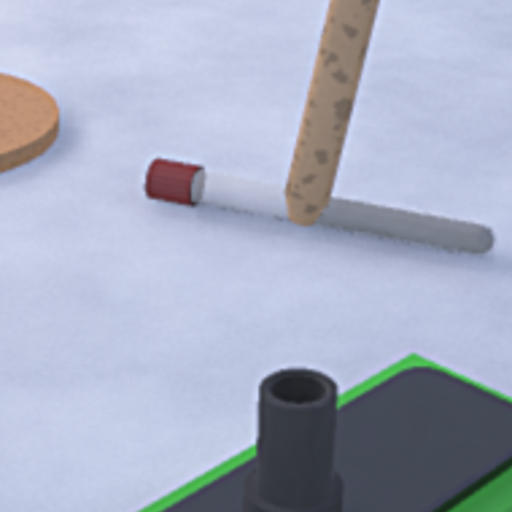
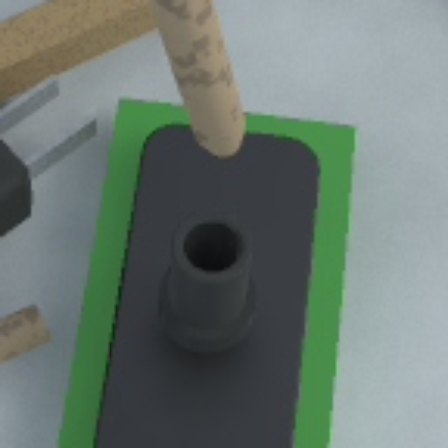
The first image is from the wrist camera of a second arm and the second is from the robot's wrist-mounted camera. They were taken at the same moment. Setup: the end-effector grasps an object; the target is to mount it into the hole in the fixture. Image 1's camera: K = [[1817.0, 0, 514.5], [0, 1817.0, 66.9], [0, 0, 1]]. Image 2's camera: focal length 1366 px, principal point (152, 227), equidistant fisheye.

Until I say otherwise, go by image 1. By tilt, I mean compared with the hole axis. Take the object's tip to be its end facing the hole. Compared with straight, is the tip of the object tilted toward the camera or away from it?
The tip is tilted 7° away from the camera.

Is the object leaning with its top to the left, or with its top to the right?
Top to the right

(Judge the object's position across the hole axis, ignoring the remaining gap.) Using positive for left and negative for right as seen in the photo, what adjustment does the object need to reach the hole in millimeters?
-0.8 mm

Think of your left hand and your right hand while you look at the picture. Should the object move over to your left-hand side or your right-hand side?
It should move over to the right-hand side.

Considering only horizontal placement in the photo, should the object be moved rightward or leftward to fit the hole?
It should be moved rightward.
